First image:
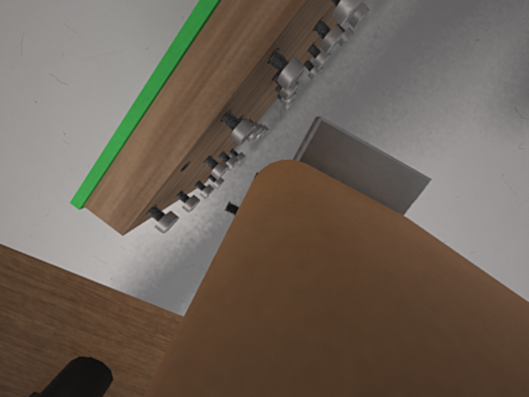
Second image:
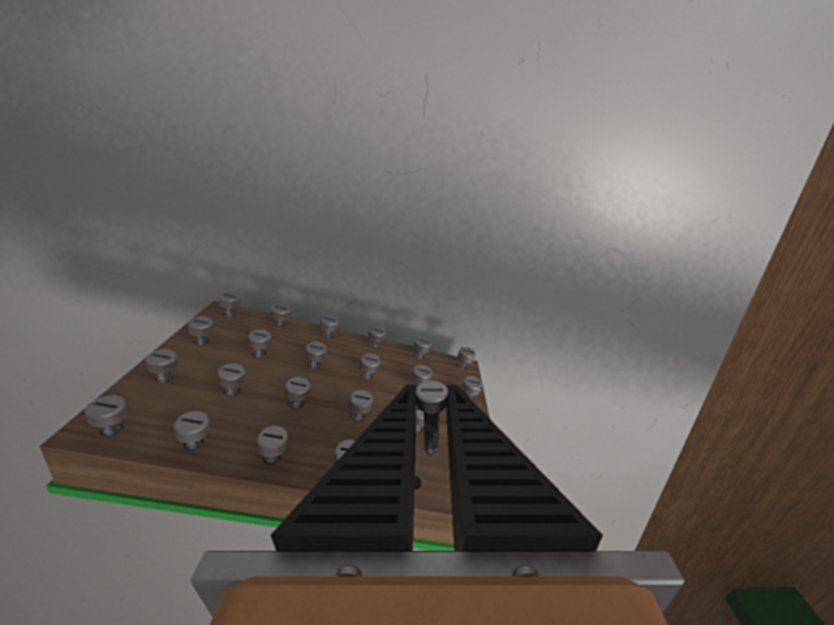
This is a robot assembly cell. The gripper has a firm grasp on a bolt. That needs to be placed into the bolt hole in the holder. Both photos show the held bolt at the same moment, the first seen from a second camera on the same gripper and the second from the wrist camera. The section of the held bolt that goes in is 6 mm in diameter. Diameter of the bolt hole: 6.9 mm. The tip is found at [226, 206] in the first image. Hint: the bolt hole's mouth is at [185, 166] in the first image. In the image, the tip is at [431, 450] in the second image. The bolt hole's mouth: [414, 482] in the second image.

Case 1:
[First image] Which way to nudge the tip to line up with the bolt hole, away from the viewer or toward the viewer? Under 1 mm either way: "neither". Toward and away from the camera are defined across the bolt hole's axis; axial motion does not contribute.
away

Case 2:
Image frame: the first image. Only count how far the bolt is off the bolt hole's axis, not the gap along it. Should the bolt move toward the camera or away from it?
away

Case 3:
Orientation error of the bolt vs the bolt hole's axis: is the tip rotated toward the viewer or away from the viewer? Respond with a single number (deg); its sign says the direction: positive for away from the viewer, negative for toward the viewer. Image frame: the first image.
+5
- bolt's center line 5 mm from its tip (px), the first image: [236, 210]
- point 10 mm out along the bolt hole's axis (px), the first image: [202, 180]
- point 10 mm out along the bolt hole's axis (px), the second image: [420, 468]
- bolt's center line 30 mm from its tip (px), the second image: [431, 390]
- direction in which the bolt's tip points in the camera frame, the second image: [0.00, 0.88, 0.47]
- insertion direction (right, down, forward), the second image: [-0.27, 0.84, 0.47]
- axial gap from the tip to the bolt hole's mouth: 27 mm
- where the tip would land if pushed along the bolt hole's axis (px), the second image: [413, 491]
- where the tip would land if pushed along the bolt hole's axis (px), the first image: [182, 167]
